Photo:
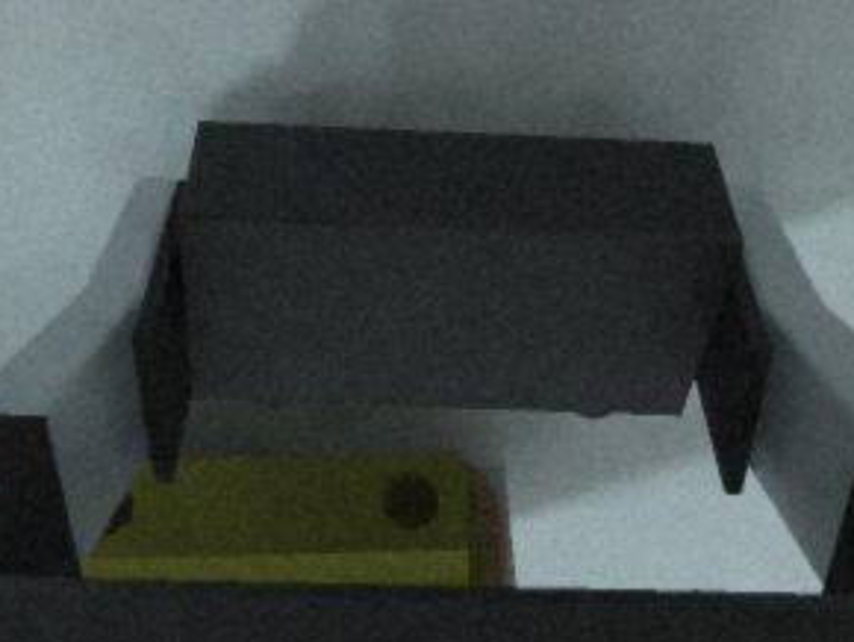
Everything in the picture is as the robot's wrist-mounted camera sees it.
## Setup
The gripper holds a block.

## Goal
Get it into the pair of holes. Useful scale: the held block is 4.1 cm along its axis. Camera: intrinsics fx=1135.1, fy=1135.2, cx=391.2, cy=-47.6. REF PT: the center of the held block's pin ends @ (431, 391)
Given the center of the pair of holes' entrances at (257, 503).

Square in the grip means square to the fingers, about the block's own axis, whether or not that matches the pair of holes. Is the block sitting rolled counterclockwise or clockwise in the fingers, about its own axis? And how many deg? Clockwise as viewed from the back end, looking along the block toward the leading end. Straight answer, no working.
Counterclockwise, 1°
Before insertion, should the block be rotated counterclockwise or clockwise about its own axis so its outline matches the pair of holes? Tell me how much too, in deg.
0°
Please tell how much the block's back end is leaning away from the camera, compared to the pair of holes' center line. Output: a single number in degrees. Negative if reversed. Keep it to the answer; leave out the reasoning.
-8
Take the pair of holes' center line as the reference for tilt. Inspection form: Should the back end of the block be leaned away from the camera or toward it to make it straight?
The back end should be leaned 8° away from the camera.
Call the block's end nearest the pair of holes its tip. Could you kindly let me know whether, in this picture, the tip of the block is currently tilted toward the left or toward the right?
The tip is tilted toward the left.
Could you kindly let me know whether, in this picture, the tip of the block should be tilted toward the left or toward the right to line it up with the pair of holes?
The tip should be tilted toward the right.
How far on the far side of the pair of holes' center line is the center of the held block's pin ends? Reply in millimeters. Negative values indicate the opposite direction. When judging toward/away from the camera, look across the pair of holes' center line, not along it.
+1.0
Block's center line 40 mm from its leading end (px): (460, 181)
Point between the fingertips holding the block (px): (444, 250)
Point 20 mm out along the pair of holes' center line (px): (243, 403)
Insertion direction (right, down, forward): [0.03, 0.88, 0.48]
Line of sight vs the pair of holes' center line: 36°
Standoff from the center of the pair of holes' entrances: 17.3 mm
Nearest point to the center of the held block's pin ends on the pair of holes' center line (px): (245, 418)
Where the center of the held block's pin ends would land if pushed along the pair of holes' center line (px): (433, 476)
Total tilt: 9°
